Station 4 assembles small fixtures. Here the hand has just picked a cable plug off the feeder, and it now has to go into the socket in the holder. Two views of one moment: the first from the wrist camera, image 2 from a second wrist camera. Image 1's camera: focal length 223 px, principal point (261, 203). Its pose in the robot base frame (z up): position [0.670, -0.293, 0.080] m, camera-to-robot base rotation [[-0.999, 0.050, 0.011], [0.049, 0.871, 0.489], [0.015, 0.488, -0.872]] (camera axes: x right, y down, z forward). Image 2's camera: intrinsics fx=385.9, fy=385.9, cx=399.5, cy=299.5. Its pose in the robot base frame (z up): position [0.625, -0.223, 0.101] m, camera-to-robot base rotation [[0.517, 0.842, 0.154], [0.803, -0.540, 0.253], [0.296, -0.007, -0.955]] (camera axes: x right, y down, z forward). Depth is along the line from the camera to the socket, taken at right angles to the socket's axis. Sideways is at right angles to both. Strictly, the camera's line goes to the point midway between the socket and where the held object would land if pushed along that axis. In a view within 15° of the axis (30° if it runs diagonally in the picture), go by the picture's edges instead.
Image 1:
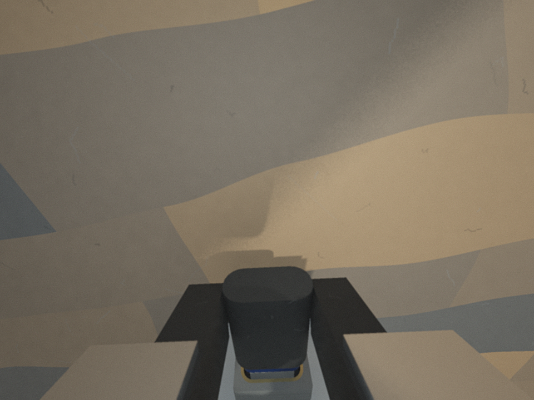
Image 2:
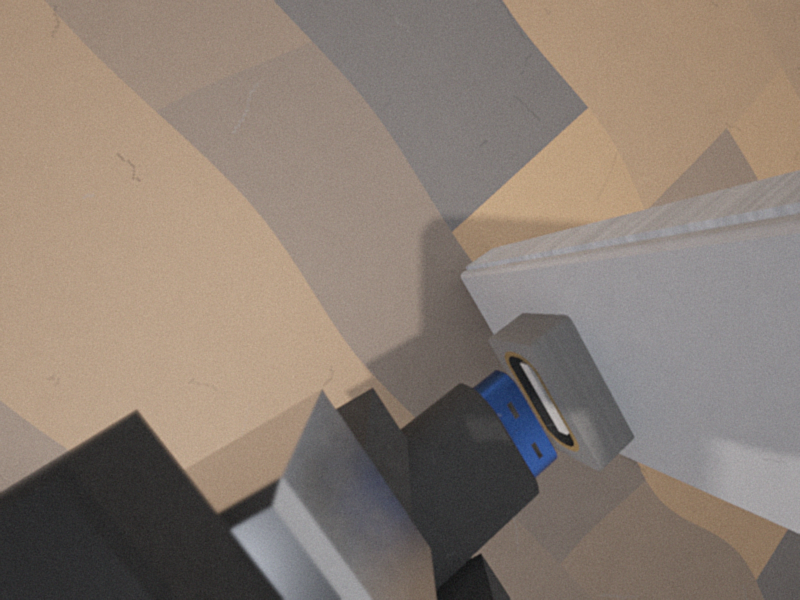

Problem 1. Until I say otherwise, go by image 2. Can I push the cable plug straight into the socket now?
Yes. It's lined up and straight, so push it straight in.
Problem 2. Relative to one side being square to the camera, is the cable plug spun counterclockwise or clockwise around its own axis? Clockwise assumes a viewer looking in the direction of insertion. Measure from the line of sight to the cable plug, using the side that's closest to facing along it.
clockwise
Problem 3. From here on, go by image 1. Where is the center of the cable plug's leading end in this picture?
(271, 360)
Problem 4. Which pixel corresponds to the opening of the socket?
(271, 366)
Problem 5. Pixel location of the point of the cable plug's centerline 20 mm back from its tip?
(269, 330)
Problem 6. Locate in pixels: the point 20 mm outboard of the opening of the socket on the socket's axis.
(270, 338)
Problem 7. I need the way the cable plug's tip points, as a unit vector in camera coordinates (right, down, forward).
[0.05, 0.87, 0.49]
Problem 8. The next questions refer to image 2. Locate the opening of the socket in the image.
(540, 401)
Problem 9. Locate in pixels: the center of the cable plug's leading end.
(525, 413)
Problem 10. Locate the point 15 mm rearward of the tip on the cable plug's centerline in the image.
(470, 461)
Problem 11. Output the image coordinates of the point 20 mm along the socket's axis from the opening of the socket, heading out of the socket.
(467, 464)
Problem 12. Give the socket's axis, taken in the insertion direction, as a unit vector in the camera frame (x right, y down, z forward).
[0.80, -0.54, 0.25]
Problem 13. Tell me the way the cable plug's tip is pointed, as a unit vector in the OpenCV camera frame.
[0.80, -0.54, 0.25]
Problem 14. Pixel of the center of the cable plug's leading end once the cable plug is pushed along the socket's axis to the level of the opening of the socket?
(540, 401)
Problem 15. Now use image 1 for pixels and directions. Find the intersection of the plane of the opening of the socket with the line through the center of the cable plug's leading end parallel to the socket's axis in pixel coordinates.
(271, 366)
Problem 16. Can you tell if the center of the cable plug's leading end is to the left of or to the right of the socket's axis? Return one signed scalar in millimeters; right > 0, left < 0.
0.0
